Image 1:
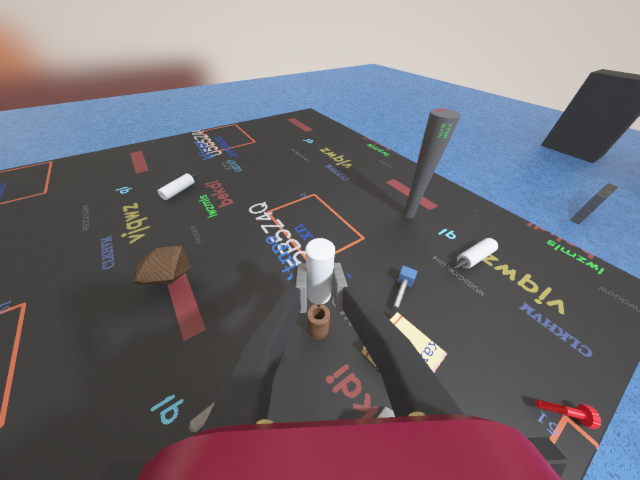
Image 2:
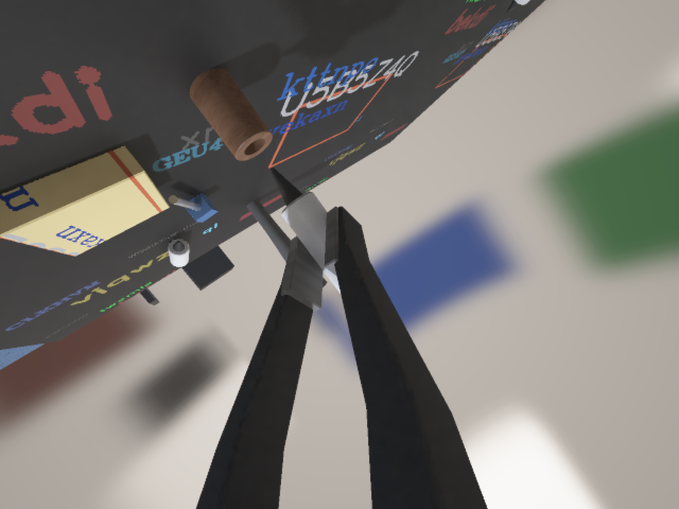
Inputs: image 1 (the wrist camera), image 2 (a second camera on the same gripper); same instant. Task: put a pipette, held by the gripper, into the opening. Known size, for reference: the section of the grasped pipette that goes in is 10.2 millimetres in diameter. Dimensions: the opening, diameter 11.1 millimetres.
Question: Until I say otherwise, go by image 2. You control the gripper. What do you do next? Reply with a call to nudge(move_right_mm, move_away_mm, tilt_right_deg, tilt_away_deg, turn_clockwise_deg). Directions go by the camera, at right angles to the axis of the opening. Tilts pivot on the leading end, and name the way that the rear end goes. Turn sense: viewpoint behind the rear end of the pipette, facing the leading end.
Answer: nudge(-0.3, -0.1, 0, 0, 0)
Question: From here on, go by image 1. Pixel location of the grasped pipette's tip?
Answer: (318, 306)
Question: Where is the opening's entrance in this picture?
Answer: (318, 313)
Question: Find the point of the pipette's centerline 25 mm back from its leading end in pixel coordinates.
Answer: (319, 289)
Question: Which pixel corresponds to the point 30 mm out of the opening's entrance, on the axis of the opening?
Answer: (319, 294)
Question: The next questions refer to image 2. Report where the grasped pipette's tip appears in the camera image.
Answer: (271, 168)
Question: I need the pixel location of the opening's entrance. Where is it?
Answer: (255, 147)
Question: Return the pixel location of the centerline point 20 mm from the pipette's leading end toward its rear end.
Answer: (298, 205)
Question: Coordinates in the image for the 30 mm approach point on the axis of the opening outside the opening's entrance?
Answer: (295, 202)
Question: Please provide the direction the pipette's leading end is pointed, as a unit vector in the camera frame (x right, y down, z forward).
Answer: [-0.59, -0.80, -0.12]
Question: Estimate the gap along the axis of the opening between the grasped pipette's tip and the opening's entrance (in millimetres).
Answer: 11.7
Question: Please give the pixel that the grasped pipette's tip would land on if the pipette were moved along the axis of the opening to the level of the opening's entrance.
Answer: (255, 146)
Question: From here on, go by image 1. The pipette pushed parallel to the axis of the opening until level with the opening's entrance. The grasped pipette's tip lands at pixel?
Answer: (318, 313)
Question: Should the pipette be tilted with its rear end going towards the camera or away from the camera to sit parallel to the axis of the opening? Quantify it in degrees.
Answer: 0°
